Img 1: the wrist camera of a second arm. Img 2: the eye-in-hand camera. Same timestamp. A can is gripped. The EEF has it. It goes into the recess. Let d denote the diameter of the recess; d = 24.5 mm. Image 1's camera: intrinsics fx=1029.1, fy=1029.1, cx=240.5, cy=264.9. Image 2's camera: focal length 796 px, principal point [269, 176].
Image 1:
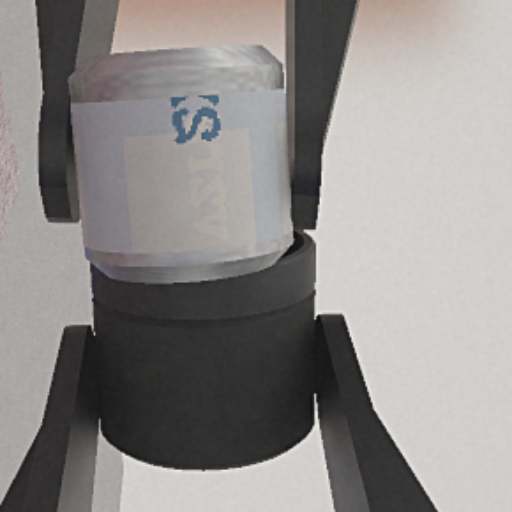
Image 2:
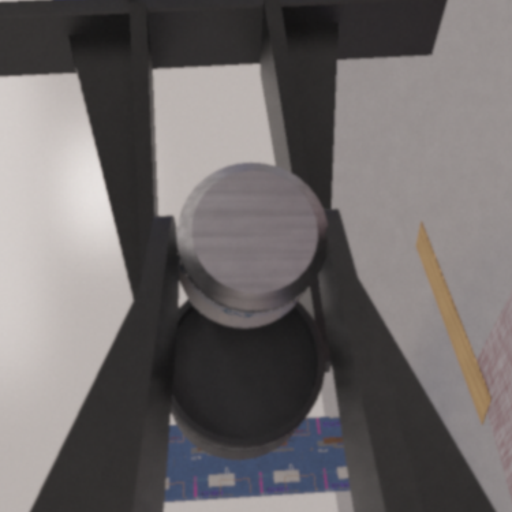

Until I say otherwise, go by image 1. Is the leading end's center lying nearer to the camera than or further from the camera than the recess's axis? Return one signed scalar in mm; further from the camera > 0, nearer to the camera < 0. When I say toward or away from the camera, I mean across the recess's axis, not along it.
-15.5
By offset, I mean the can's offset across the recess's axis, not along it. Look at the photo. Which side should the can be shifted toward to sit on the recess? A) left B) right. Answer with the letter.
B
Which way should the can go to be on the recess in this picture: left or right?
right
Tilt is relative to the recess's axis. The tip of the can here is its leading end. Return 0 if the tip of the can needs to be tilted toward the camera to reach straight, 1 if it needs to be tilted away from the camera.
1
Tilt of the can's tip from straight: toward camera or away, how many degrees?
Toward, 6°
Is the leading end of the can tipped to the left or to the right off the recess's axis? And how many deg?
Right, 3 degrees
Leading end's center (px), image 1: [191, 265]
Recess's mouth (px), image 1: [202, 241]
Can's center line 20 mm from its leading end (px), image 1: [176, 73]
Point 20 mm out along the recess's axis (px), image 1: [197, 73]
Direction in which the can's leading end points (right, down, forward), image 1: [0.07, 0.98, 0.18]
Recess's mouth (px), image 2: [242, 359]
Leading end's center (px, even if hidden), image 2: [242, 264]
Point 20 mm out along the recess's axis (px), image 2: [246, 330]
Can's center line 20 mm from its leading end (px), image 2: [253, 234]
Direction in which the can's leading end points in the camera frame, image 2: [-0.11, 0.32, 0.94]
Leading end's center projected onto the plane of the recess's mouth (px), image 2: [242, 266]
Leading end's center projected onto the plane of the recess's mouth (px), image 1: [191, 278]
